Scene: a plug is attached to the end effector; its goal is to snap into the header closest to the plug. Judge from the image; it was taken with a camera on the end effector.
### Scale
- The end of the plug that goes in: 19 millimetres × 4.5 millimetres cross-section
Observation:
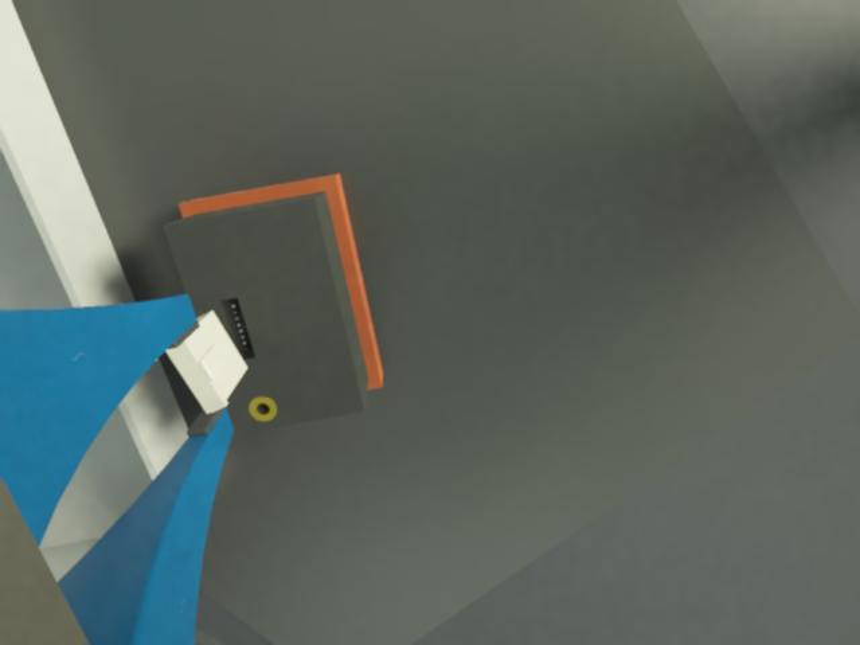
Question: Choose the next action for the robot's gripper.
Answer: Tilt the plug's rear end 2 deg down in the image, pivoting on its leading end. Turn it 14 deg clockwise, as seen from its rear end. Move the plug 1.7 mm right and 0.7 mm up in the image. Then slide it straight in.
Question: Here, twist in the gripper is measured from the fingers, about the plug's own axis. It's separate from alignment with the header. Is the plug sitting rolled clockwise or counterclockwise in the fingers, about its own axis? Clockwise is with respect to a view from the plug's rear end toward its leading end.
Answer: counterclockwise
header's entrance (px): (238, 329)
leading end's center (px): (223, 342)
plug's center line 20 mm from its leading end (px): (200, 369)
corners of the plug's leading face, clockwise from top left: (198, 317), (213, 310), (247, 367), (233, 373)
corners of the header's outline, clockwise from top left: (220, 300), (237, 297), (255, 357), (239, 360)
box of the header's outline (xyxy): [220, 297, 255, 360]
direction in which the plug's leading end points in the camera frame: [-0.08, -0.29, 0.95]
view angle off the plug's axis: 25 deg
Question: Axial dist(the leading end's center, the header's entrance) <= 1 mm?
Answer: no
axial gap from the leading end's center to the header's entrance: 8.8 mm
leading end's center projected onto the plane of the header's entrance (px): (232, 332)
